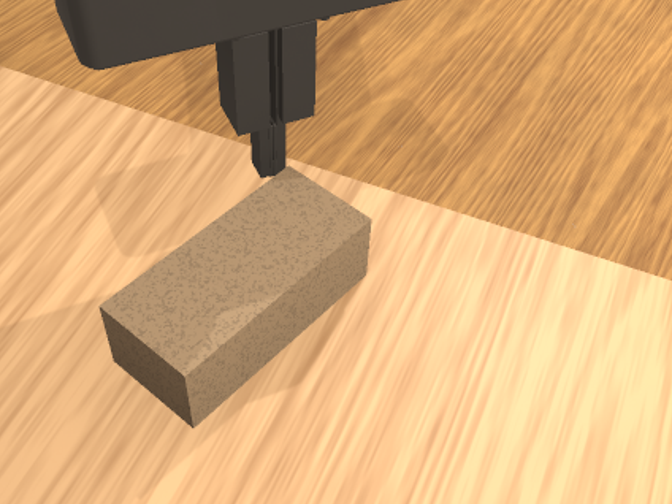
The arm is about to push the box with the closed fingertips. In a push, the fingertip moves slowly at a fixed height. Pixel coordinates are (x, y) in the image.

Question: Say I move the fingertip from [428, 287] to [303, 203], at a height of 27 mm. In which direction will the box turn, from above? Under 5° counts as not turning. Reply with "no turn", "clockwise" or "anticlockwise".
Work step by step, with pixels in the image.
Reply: In the image, it goes mostly left.
The center of mass is at [244, 289]. Projected to the push's height, it's at [243, 274].
The push's line passes above the center of mass.
Pushing left, above the center of mass, turns it counterclockwise.
Answer: anticlockwise
